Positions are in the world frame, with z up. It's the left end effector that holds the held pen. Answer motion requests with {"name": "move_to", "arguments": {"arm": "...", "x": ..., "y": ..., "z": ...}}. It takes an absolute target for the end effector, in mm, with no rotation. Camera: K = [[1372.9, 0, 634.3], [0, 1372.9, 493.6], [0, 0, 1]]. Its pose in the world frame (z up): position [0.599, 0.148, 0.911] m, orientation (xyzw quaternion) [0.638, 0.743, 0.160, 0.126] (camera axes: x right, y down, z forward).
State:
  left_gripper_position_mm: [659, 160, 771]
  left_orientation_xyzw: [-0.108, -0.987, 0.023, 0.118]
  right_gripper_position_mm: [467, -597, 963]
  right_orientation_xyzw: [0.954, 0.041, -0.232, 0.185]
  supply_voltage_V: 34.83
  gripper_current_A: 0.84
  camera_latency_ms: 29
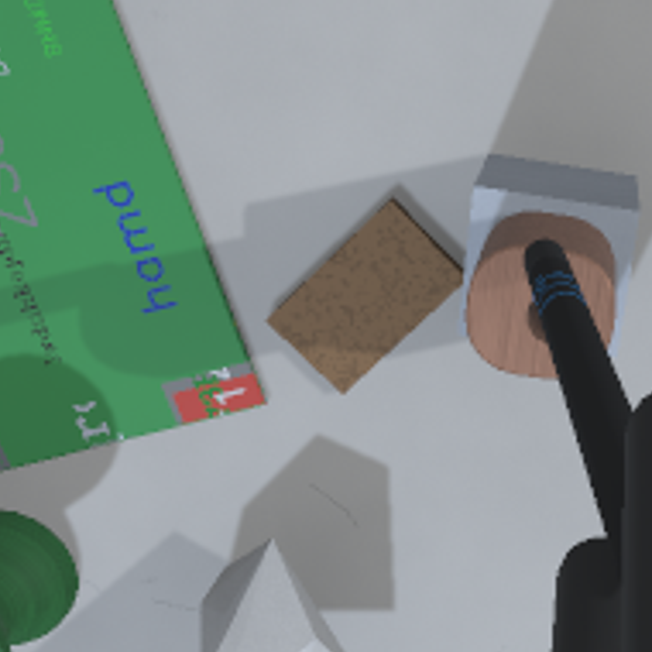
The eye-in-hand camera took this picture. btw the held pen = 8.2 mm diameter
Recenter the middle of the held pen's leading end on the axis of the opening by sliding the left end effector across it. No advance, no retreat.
{"name": "move_to", "arguments": {"arm": "left", "x": 671, "y": 164, "z": 771}}
